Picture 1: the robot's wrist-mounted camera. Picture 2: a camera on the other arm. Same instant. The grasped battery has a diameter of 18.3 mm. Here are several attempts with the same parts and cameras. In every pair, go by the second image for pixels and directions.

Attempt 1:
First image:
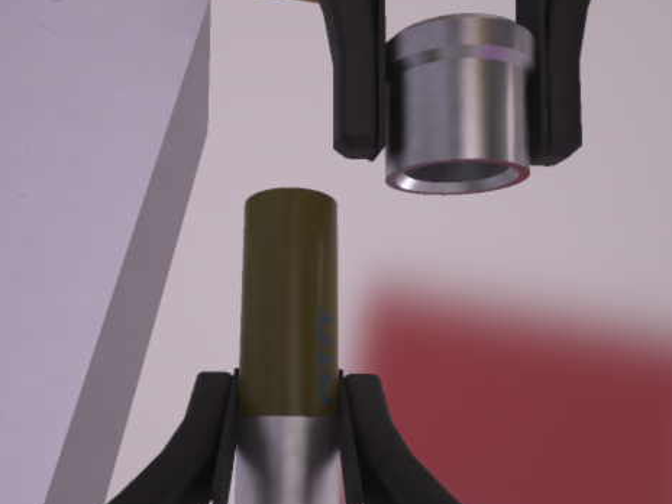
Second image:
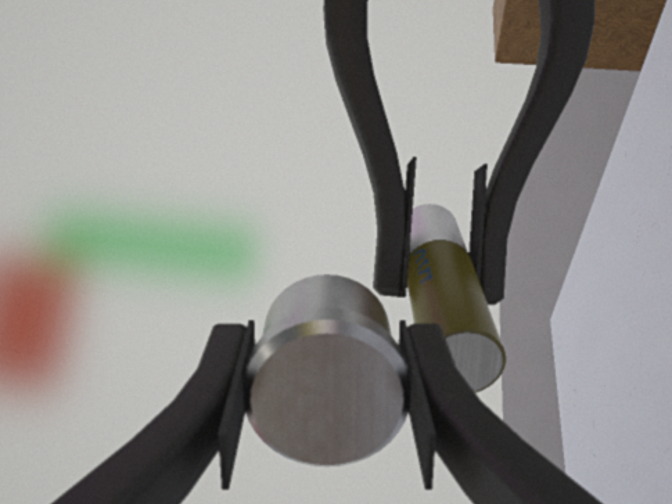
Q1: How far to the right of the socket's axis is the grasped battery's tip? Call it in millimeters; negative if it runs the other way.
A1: 27.0
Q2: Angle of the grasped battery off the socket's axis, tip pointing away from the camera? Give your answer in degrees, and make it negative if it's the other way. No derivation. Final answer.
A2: 9

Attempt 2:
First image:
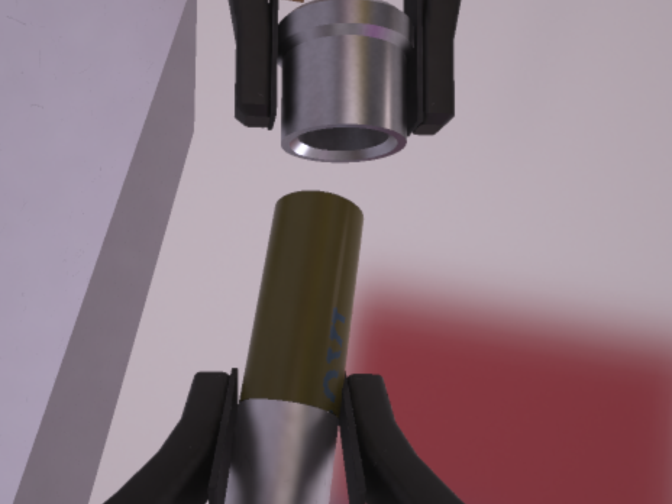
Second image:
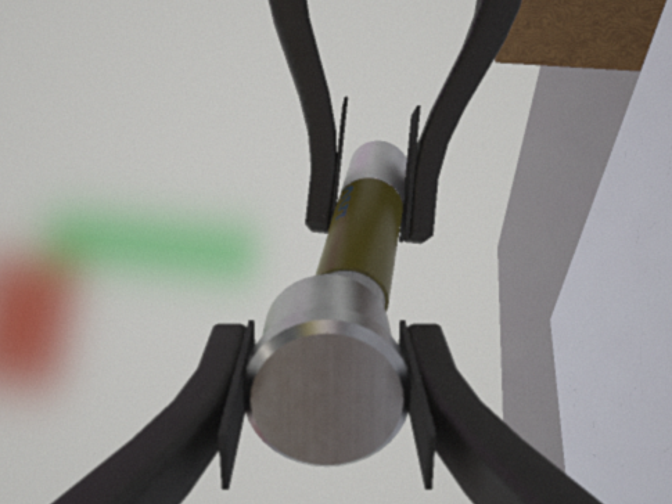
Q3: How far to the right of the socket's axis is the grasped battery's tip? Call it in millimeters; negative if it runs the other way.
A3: 5.1
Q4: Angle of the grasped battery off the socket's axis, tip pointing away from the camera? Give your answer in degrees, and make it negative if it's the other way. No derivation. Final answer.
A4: 16

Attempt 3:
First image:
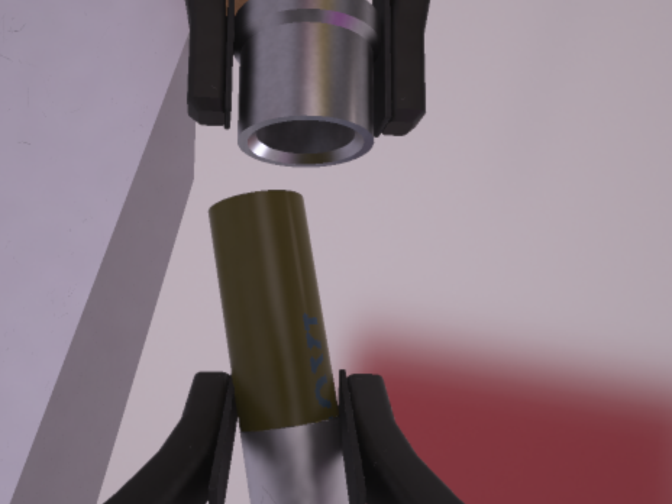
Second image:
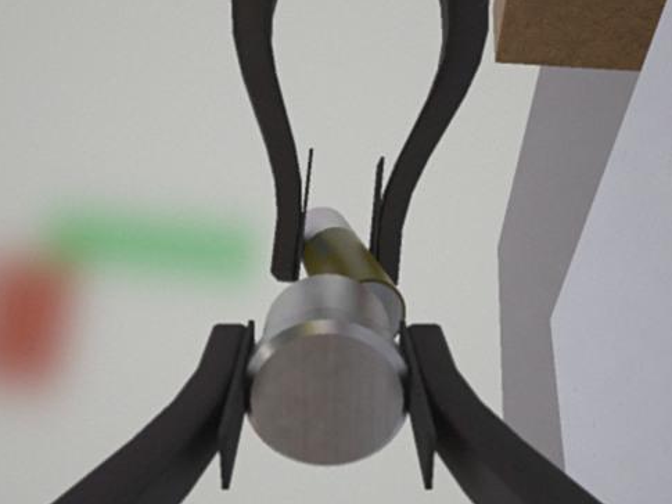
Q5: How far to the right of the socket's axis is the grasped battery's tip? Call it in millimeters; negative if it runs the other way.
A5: 9.0
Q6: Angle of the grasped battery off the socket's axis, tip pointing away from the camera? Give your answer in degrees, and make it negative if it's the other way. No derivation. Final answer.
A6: 0

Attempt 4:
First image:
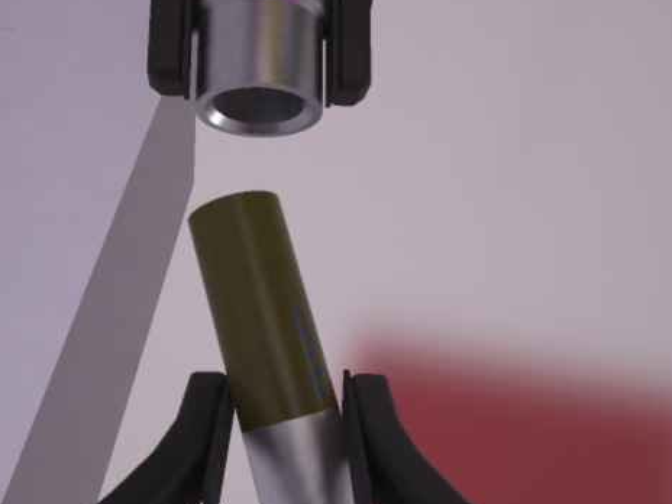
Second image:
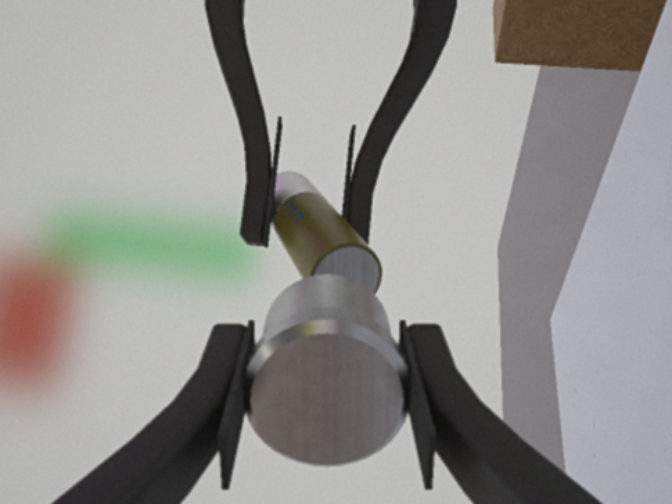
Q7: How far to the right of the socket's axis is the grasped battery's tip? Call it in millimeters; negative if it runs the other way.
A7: 4.9
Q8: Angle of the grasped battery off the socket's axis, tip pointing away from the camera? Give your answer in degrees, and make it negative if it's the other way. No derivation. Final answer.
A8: 4

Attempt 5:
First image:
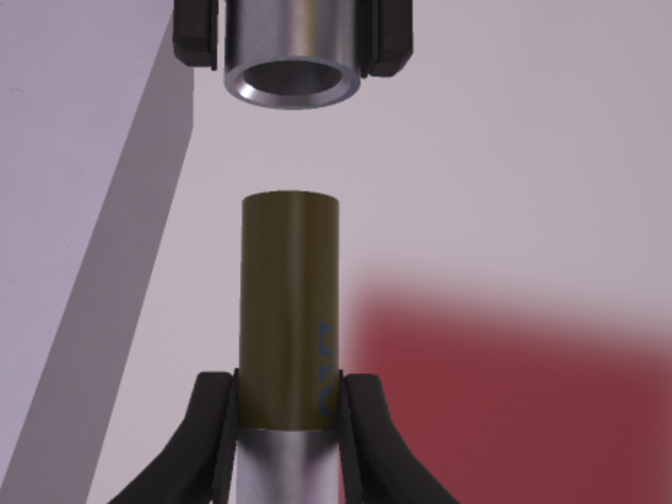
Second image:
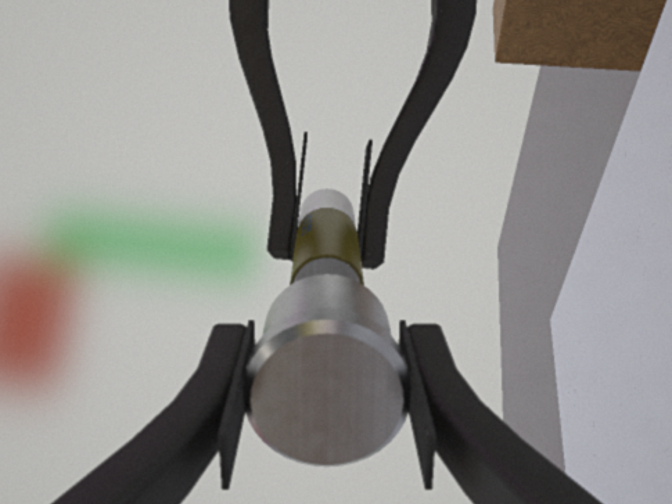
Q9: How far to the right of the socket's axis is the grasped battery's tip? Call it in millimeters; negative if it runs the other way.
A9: 0.0
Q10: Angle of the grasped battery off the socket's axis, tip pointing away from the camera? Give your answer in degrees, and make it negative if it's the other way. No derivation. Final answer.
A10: 0
